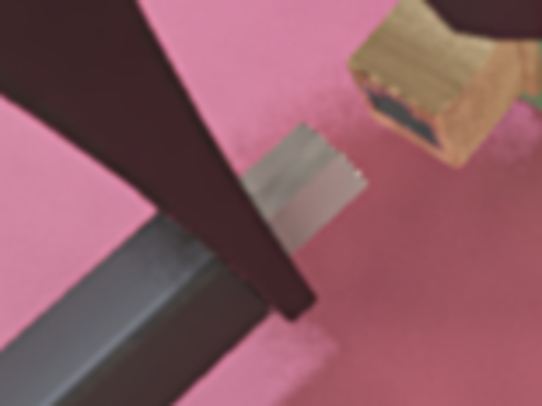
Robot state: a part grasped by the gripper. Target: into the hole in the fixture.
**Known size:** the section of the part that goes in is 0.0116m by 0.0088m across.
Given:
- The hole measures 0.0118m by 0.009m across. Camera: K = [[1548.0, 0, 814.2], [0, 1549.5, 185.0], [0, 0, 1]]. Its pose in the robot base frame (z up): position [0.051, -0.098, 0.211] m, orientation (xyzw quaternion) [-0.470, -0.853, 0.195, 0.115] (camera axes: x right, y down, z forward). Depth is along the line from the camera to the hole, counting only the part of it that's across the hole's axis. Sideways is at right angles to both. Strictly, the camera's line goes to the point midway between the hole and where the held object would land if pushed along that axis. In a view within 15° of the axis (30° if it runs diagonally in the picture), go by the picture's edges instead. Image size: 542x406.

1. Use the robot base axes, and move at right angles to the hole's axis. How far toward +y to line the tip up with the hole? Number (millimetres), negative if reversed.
+3.4

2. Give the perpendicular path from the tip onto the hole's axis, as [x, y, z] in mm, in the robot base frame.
[0.0, 3.4, -1.7]

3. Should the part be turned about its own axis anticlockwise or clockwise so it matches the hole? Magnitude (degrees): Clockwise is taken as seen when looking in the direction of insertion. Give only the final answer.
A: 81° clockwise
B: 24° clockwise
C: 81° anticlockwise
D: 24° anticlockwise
B

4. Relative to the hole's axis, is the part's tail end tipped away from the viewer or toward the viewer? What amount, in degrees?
4° away

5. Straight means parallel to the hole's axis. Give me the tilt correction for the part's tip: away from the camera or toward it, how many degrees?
Away from the camera, 4°

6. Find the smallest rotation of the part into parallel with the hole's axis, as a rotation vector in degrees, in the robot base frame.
[0, -1, 8]

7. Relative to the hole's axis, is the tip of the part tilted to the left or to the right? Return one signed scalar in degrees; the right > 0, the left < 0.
+7

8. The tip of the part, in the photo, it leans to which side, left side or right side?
right

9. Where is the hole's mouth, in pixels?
[402, 117]

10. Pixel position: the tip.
[333, 153]

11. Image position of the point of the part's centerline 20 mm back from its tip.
[219, 257]

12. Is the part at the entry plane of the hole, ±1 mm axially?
no

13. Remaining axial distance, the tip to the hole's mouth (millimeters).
9.9 mm

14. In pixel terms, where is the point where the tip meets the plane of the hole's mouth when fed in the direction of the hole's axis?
[380, 99]
